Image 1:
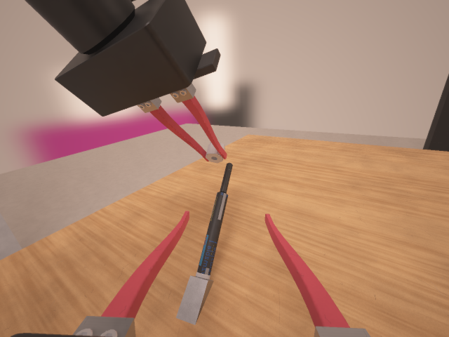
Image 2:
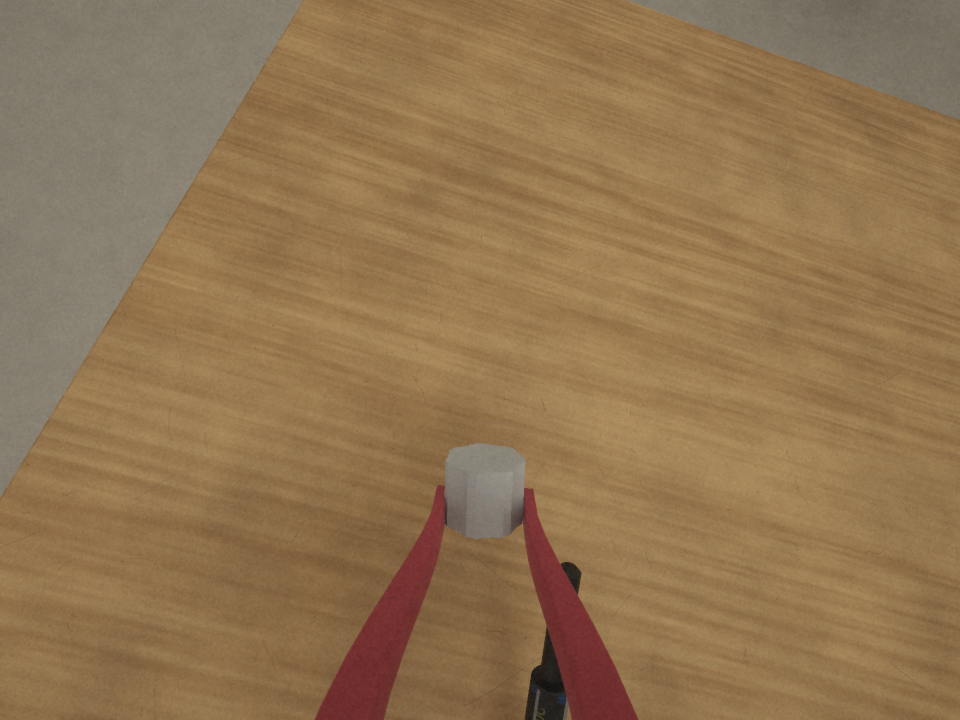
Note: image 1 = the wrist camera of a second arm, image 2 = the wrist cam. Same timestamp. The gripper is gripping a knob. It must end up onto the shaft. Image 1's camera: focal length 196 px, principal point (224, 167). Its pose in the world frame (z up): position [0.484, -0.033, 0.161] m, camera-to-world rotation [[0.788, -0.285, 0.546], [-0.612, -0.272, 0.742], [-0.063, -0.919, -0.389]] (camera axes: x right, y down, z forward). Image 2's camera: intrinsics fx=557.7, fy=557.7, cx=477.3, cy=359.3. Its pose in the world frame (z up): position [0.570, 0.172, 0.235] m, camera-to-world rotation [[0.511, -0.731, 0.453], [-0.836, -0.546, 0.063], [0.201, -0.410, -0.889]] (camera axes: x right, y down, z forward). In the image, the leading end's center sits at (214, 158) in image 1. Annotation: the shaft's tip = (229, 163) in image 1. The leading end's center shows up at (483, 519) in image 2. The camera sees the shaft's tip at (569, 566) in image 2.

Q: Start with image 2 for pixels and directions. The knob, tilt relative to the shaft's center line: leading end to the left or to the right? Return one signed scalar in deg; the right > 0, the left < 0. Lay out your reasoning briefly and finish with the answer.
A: Leading end at (483, 519)
10 mm back along its center line: (484, 486)
If it were straight, that would be at (486, 486)
The difference has a component of 2.8 px to the left
At about 3.6 px/mm, that's 2.8 / 3.6 = 0.8 mm
Its back end leans asin(0.8 / 10) = 5° that way, so its leading end points to the right
Answer: 5
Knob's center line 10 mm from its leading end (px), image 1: (215, 151)
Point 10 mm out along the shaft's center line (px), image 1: (231, 156)
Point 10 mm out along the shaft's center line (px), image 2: (574, 534)
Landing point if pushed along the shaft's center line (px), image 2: (479, 551)
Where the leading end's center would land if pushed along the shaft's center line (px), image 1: (212, 165)
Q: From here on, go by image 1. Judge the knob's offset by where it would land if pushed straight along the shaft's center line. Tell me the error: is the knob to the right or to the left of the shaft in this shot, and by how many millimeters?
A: To the left, 19.4 millimeters
